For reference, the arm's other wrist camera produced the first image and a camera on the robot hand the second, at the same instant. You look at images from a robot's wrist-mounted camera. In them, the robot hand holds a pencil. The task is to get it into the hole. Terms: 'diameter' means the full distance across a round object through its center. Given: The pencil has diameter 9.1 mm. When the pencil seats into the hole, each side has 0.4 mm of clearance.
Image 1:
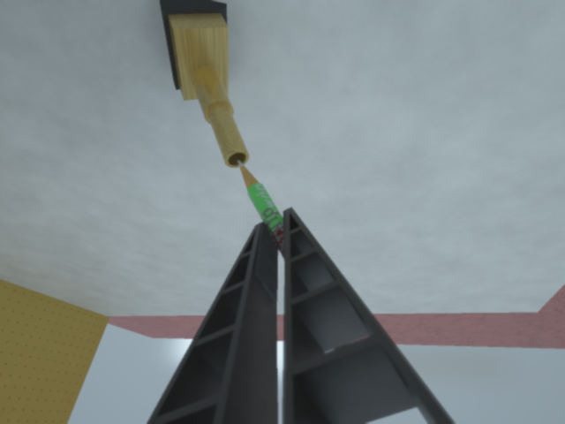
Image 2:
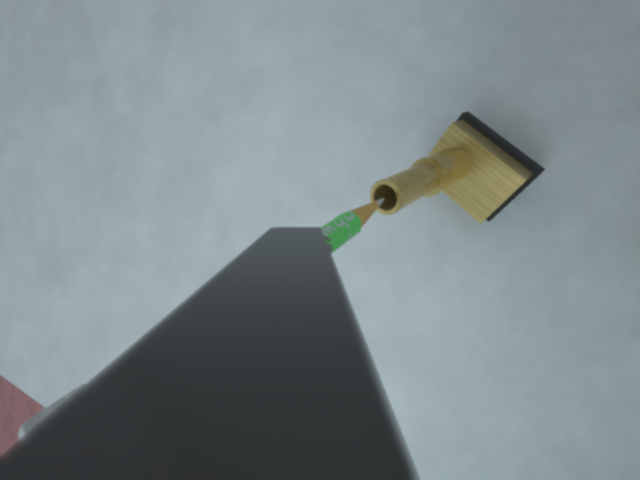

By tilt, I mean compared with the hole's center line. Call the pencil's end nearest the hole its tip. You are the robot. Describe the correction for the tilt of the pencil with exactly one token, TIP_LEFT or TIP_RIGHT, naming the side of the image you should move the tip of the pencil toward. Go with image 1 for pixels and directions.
TIP_RIGHT
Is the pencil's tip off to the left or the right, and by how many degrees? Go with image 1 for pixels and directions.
The left, 7°
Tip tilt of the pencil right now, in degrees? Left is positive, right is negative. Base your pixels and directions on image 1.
+7°
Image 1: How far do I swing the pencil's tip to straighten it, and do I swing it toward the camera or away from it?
2°, toward the camera
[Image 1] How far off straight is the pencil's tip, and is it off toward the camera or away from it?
2°, away from the camera
